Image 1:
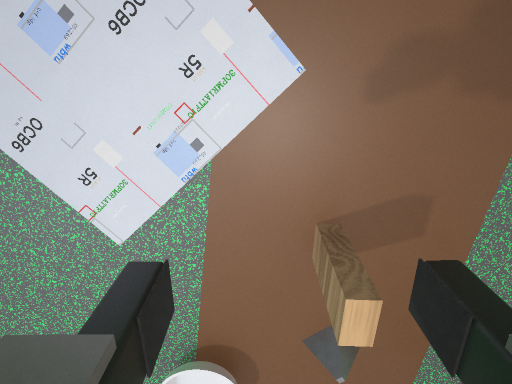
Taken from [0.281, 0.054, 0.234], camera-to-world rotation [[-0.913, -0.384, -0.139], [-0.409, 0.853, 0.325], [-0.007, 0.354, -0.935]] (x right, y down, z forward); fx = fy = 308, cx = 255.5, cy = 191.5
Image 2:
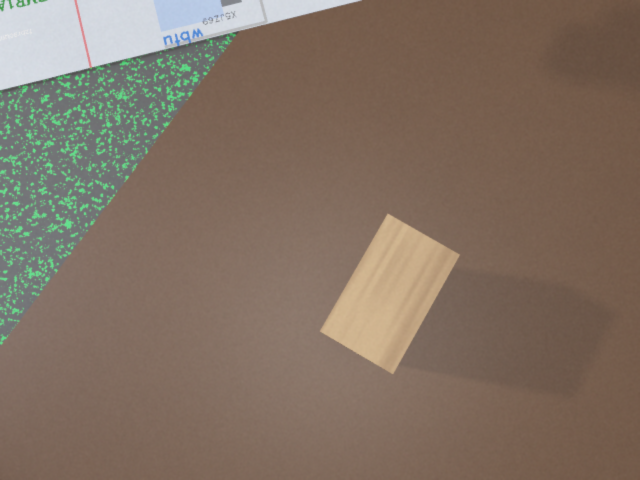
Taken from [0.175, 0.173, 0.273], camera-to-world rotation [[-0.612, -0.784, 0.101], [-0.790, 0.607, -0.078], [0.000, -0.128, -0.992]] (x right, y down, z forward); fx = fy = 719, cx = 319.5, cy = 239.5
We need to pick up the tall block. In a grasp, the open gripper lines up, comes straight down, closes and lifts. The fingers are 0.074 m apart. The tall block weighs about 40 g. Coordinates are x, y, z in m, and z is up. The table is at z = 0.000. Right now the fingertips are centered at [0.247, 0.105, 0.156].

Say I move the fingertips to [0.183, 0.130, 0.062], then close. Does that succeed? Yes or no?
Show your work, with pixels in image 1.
Open fingertips: [291, 255] and [405, 255]
Their height above the table: 0.062 m
Way in: clear.
The fingers overlap it by 0.032 m from their tips.
Width at the pads: 0.020 m
Once gripped, the pads press on it head-on.
Weight: about 40 g
Center of mass: [339, 274], 0.017 m horizontally from the middle of where it's gripped
The pads can hold that.
Answer: Yes

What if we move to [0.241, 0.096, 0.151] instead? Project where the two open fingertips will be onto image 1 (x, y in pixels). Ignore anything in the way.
[203, 260] and [439, 259]

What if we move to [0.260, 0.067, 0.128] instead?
[191, 139] and [406, 138]

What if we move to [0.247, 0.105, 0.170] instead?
[157, 319] and [438, 319]

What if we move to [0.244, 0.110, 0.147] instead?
[180, 284] and [399, 283]

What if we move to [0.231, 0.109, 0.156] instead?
[215, 310] and [448, 310]

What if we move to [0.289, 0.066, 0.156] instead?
[61, 106] and [361, 104]

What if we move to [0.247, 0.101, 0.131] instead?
[192, 234] and [388, 234]
